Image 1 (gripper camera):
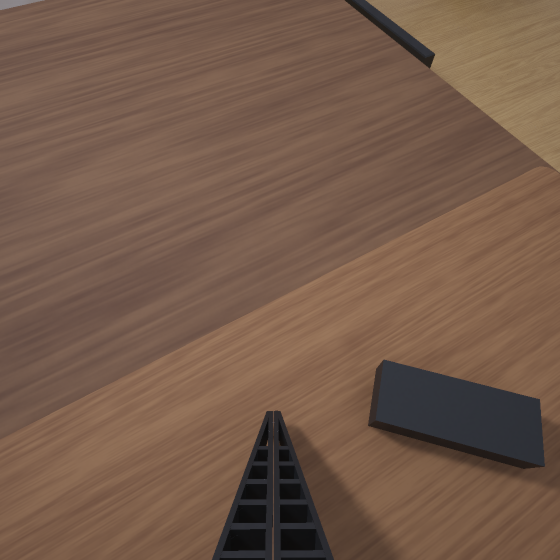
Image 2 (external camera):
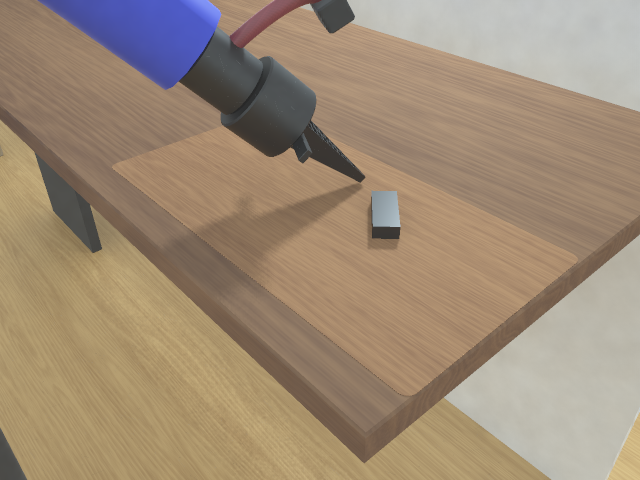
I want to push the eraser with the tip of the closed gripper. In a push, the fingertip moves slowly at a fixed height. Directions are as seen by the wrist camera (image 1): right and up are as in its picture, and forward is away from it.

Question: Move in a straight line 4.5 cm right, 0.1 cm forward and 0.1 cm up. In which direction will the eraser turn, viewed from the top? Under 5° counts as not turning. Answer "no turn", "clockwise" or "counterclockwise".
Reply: no turn

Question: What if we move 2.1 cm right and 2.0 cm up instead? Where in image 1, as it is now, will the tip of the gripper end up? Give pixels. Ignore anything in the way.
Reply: [328, 366]

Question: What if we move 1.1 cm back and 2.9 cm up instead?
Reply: [273, 349]
